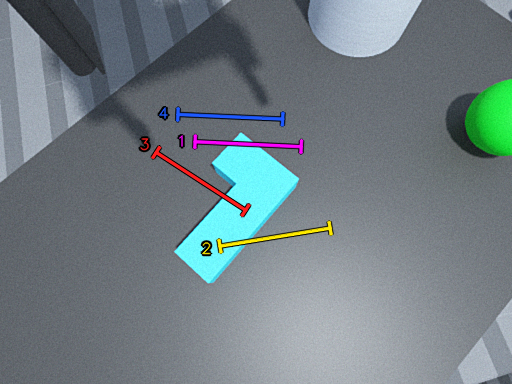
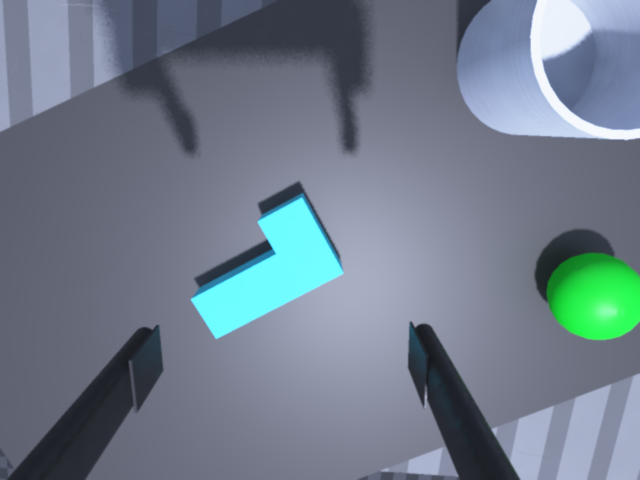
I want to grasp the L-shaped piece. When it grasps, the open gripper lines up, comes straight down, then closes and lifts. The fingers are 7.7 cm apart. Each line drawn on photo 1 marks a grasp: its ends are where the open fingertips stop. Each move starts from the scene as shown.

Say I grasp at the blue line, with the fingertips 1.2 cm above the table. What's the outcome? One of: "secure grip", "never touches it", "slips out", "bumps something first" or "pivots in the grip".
never touches it

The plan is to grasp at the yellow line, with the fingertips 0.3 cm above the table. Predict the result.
A finger hits the L-shaped piece on the way in.

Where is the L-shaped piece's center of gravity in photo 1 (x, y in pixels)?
(239, 205)
